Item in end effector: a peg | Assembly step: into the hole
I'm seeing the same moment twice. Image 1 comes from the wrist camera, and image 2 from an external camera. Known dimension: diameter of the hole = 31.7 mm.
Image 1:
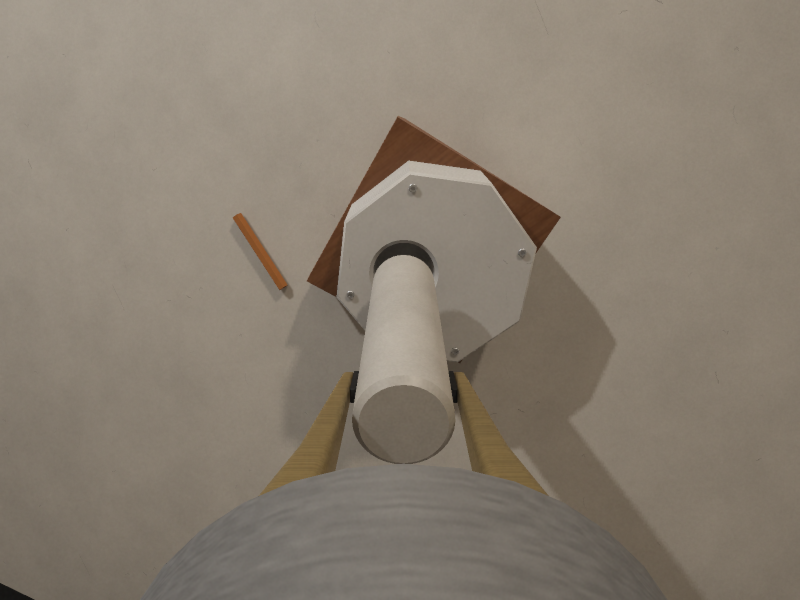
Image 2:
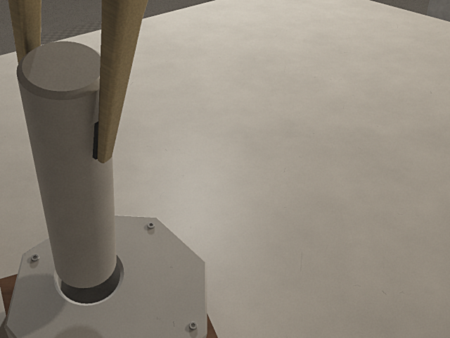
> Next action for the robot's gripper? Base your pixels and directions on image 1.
Shift the peg 1 mm toward the camera. Then slide it straight in.
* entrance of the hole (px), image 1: x=403, y=273
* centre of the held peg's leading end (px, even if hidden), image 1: x=403, y=283
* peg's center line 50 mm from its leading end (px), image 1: x=403, y=322
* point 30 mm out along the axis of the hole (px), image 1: x=403, y=293
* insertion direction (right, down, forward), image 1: [0.00, -0.35, 0.94]
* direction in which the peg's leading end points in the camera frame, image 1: [0.00, -0.35, 0.94]
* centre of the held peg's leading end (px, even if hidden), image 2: x=86, y=263
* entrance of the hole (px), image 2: x=89, y=274
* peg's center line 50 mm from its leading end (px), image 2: x=79, y=203
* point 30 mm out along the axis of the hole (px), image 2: x=85, y=242
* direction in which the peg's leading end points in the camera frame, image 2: [-0.13, 0.65, 0.75]
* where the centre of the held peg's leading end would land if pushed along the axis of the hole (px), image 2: x=87, y=275
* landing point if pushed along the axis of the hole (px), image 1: x=403, y=275
